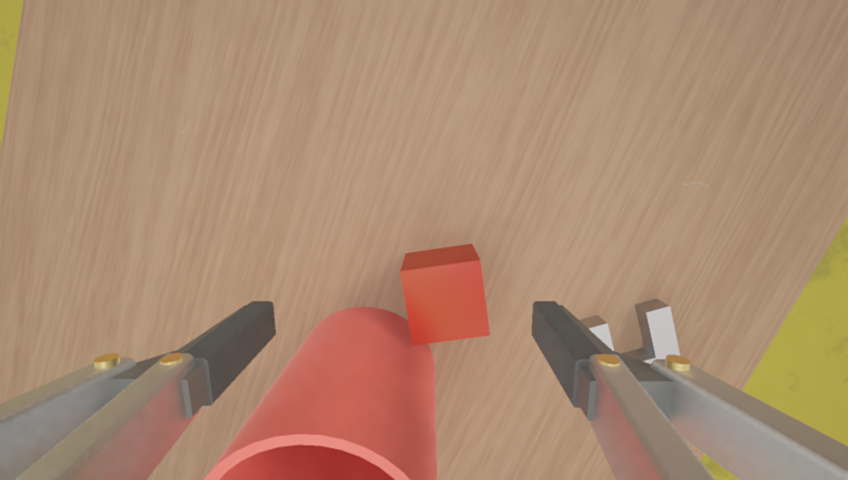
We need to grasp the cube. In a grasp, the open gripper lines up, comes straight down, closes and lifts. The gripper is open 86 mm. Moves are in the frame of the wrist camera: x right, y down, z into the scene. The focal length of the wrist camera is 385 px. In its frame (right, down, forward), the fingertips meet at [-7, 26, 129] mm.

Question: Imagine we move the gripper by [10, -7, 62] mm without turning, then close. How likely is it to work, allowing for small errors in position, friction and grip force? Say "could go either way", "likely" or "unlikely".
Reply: likely

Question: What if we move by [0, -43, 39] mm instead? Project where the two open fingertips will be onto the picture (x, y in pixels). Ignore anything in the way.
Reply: [309, 203] and [506, 202]

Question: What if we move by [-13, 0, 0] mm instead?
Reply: [236, 318] and [492, 318]
